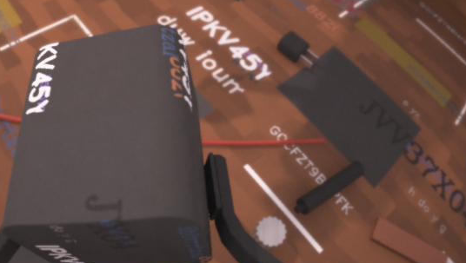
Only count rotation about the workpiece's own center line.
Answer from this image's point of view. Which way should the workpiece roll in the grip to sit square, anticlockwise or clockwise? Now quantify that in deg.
16° clockwise
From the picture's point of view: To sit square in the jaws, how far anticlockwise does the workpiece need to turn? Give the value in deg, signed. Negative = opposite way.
-16
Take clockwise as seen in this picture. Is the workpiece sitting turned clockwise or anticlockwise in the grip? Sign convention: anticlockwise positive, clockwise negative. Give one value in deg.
16
